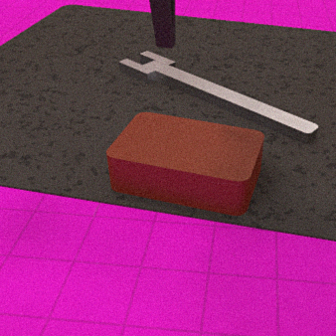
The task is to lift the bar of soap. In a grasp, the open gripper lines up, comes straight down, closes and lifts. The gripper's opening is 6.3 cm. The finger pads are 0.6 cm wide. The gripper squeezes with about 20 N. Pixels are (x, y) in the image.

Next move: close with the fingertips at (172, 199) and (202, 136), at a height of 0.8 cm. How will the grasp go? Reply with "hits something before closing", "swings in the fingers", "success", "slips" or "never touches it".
success
